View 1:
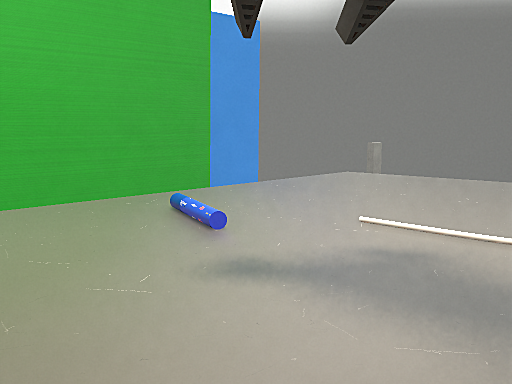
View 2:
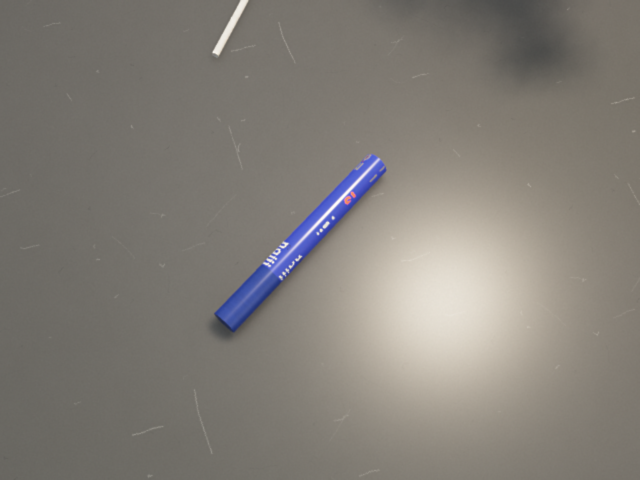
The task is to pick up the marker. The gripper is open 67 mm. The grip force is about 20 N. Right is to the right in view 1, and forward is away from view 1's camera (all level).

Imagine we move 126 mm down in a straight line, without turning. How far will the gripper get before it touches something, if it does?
All the way
